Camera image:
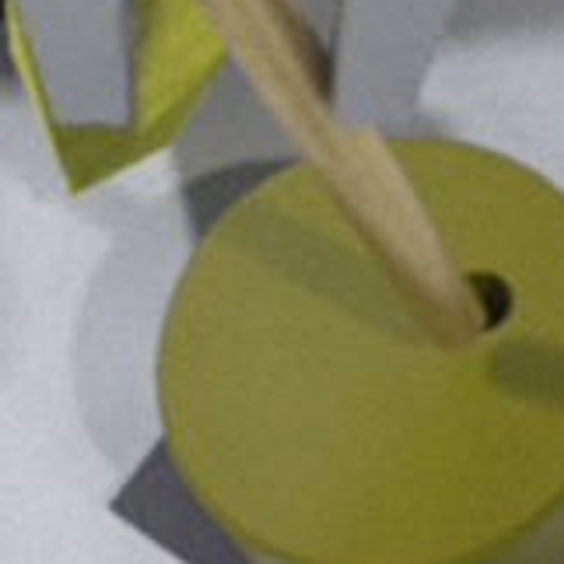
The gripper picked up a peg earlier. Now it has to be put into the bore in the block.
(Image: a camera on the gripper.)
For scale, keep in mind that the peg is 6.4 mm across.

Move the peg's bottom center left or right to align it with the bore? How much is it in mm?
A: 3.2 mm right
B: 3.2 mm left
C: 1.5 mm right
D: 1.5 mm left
A

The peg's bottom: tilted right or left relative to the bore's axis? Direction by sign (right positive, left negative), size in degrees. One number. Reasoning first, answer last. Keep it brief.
Bottom at (454, 323)
50 mm back along its center line: (276, 46)
If it were straight, that would be at (370, 52)
The difference has a component of 90.1 px left
At about 13.19 px/mm, that's 90.1 / 13.19 = 6.8 mm
Its top leans asin(6.8 / 50) = 8° that way, so its bottom points right
Answer: 8

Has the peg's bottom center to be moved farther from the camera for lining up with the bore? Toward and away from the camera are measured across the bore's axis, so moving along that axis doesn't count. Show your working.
Bottom at (454, 323), bore at (480, 301)
Gap along the axis ≈ 7.1 mm
Pushed straight in, it lands at (462, 350)
Its miss has a component of 42.0 px closer to the camera
Scale that way ≈ 8.57 px/mm
Offset = 42.0 / 8.57 = 4.9 mm
Answer: Yes

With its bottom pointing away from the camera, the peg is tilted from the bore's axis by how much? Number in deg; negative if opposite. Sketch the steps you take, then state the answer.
If it were straight, the peg would be seen about 25° from end-on
It's seen about 30° from end-on
Its top leans 30 - 25 = 5° farther from the camera, so its bottom points closer to the camera
Answer: -5

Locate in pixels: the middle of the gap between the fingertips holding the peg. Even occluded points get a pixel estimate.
(232, 95)

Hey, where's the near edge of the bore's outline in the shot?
(488, 331)

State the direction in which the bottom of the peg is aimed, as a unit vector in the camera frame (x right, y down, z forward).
[0.39, 0.51, 0.77]
